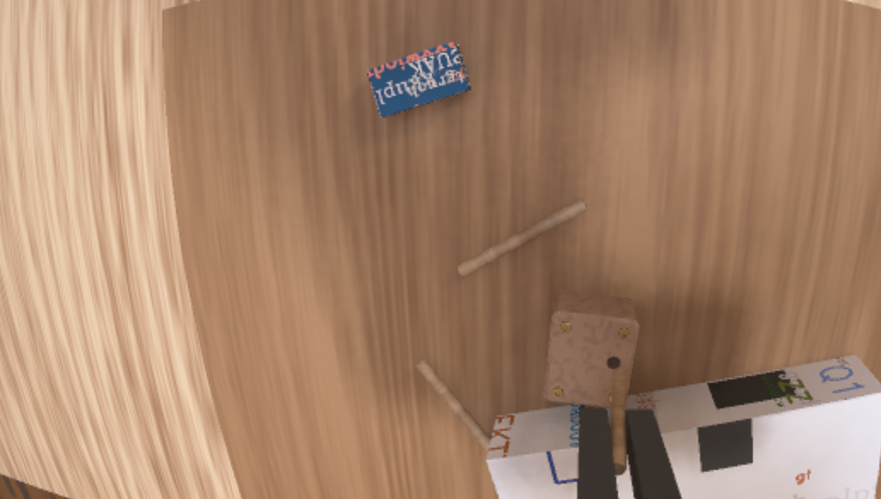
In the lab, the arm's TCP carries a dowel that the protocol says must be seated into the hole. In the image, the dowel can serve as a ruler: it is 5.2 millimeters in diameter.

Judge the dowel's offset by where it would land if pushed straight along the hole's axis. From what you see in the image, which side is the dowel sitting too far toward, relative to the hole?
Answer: The right
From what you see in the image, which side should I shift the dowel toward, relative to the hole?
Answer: The left
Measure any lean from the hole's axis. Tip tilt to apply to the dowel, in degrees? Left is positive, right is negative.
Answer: +3.3°
